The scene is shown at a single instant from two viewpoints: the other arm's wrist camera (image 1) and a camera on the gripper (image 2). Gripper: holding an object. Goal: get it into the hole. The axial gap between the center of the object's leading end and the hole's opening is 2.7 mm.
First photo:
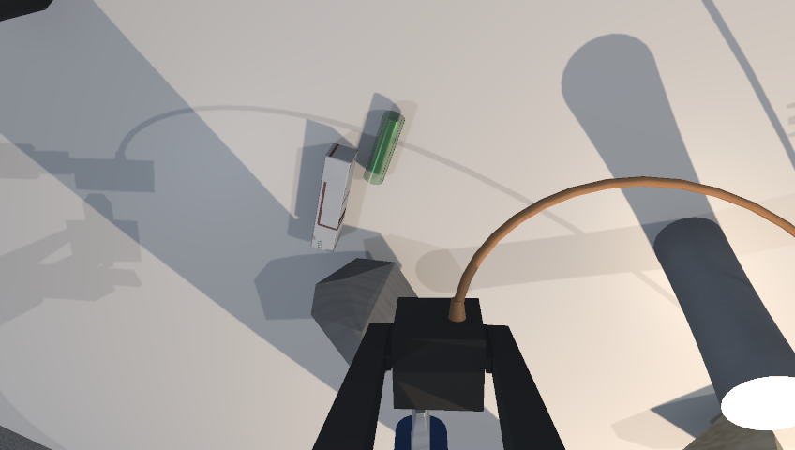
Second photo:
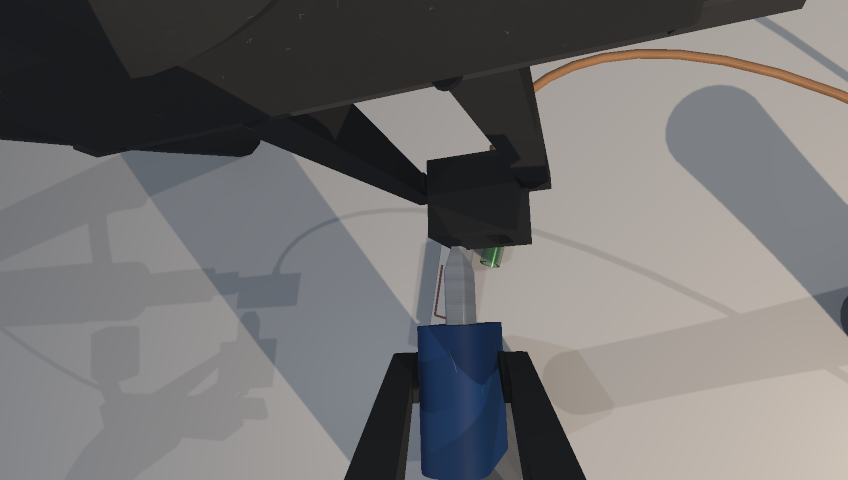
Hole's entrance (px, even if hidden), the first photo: x=456, y=384
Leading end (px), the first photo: x=420, y=404
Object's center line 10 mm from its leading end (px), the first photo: x=420, y=430
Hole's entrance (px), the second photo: x=500, y=239
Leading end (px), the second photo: x=459, y=247
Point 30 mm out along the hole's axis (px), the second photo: x=505, y=341
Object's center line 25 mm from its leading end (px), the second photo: x=462, y=334
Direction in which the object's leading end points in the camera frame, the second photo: [-0.03, -0.99, 0.15]
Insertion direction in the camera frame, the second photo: [-0.02, -0.98, 0.20]
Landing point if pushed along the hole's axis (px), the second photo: x=458, y=238
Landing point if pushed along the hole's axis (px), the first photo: x=420, y=397
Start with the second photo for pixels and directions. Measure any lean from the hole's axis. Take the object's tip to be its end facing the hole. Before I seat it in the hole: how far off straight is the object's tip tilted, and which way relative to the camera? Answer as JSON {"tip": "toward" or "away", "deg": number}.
{"tip": "toward", "deg": 3}
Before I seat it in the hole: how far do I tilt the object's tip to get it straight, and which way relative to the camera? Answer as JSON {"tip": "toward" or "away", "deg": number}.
{"tip": "away", "deg": 3}
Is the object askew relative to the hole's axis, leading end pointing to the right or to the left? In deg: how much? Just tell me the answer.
0°
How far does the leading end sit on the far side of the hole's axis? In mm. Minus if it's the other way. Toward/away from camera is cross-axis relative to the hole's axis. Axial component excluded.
-3.5
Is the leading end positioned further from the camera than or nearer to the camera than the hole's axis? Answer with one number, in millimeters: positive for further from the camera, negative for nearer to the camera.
-3.5
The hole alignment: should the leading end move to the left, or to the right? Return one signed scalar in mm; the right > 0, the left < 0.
12.2
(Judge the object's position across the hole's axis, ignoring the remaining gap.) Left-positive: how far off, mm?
12.2 mm
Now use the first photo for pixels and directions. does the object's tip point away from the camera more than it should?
no
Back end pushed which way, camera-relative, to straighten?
Toward the camera.
